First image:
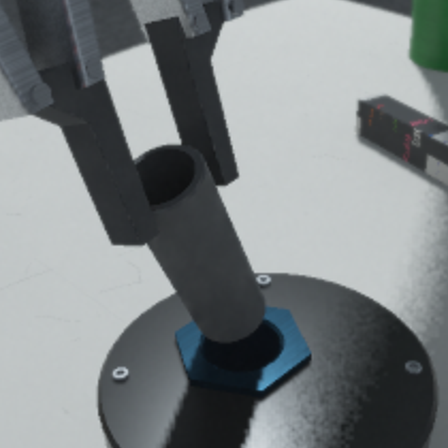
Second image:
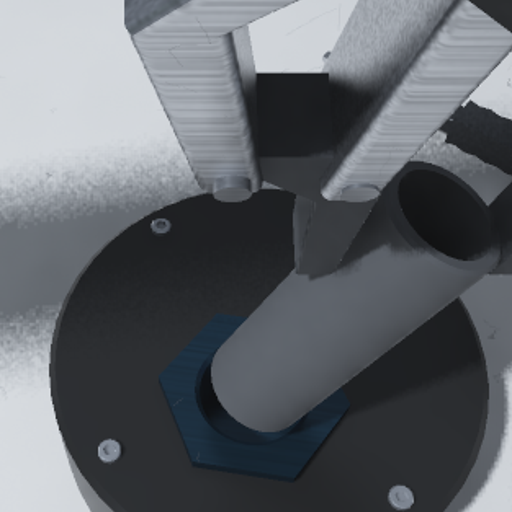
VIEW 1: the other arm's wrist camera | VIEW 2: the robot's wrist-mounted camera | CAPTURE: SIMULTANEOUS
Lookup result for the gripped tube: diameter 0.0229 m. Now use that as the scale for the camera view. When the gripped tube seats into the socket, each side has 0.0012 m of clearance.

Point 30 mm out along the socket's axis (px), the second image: [264, 324]
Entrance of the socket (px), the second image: [253, 390]
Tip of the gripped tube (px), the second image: [258, 382]
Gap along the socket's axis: 12 mm
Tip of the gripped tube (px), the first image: [230, 310]
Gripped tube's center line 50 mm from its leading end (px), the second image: [391, 263]
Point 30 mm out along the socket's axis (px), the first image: [239, 266]
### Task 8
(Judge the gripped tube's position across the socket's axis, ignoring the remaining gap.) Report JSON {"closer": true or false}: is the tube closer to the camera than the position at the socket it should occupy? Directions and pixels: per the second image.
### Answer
{"closer": true}
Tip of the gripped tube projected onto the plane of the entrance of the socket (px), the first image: [231, 337]
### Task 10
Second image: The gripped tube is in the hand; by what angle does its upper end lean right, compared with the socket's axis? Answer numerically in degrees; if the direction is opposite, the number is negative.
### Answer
+22.5
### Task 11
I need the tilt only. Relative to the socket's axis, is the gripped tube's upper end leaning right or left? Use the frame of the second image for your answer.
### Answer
Right
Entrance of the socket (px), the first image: [241, 342]
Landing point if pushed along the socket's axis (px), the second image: [254, 405]
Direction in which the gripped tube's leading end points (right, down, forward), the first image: [0.19, 0.40, 0.90]
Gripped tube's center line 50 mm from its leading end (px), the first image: [179, 213]
